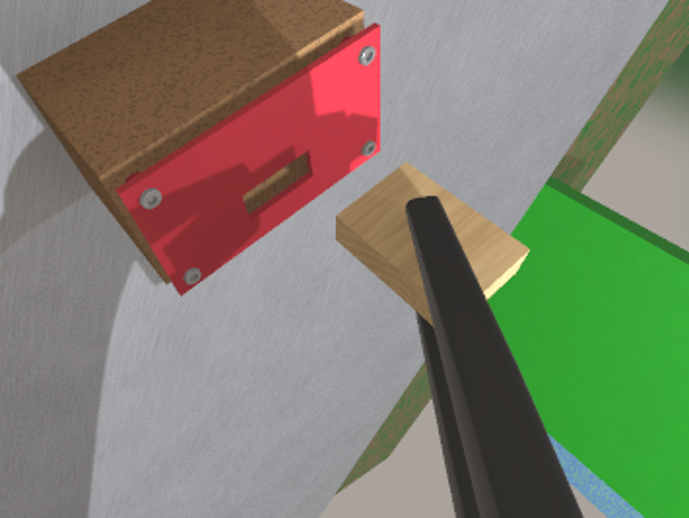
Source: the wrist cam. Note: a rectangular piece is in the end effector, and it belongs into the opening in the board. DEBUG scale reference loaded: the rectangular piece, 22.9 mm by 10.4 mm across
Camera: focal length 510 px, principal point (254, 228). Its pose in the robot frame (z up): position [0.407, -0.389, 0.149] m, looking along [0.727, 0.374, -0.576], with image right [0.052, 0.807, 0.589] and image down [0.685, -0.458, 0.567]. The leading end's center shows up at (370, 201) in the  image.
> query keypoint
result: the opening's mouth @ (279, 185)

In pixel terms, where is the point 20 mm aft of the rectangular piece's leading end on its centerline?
(436, 253)

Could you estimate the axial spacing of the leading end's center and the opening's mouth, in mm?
25.7

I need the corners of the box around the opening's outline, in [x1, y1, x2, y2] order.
[242, 149, 313, 220]

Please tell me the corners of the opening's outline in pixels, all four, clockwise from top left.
(242, 196), (309, 149), (313, 176), (250, 220)

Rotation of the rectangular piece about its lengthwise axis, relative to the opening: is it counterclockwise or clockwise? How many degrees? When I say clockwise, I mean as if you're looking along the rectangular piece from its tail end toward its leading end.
0°

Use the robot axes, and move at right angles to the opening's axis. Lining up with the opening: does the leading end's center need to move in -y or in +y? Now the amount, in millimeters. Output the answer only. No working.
8.0 mm -y

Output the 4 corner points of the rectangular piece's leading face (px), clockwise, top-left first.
(335, 215), (406, 161), (401, 188), (335, 239)

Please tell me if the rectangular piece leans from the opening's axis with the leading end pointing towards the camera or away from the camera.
towards

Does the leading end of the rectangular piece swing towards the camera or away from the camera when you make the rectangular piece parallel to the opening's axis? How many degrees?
5° away

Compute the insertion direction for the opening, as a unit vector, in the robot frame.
[0.00, 0.00, -1.00]

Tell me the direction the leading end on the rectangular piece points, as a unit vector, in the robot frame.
[-0.08, -0.03, -1.00]

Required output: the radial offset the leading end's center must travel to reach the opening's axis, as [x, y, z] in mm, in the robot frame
[8.3, -8.0, 0.0]

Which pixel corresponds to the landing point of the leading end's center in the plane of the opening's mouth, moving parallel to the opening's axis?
(302, 150)

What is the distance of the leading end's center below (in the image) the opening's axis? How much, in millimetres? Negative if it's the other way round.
-11.4

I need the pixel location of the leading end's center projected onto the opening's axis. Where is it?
(343, 239)
